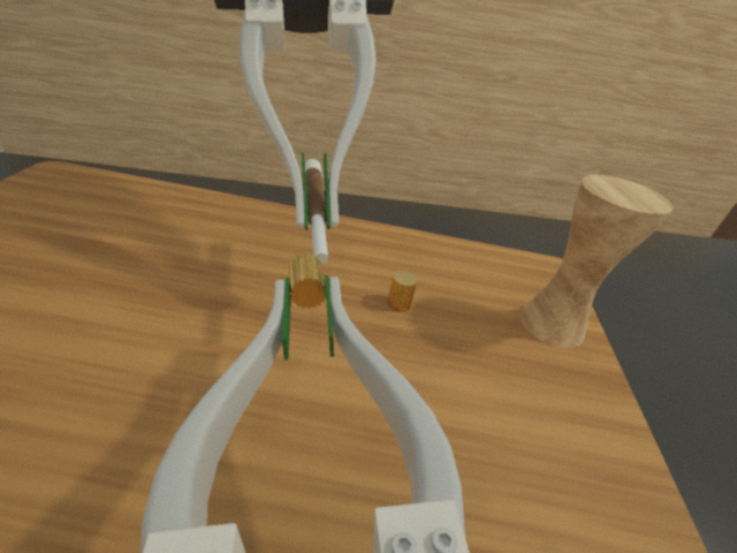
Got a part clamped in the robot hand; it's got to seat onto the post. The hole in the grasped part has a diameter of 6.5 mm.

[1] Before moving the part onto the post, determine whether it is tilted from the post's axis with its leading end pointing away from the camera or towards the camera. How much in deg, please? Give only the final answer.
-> 10.4° away
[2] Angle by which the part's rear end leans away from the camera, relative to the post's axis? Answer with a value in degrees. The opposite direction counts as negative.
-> -10.4
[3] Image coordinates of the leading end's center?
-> (305, 268)
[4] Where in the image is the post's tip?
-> (321, 258)
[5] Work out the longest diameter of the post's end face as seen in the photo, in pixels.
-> 14
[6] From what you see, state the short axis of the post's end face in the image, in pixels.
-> 11
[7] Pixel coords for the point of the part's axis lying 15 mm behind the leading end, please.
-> (307, 286)
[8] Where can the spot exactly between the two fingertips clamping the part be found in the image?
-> (307, 286)
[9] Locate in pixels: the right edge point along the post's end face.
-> (328, 258)
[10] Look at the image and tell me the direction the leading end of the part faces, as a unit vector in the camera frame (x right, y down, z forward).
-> [-0.17, -0.53, 0.83]
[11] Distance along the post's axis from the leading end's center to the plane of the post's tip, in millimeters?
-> 5 mm
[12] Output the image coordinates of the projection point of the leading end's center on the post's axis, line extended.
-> (321, 266)
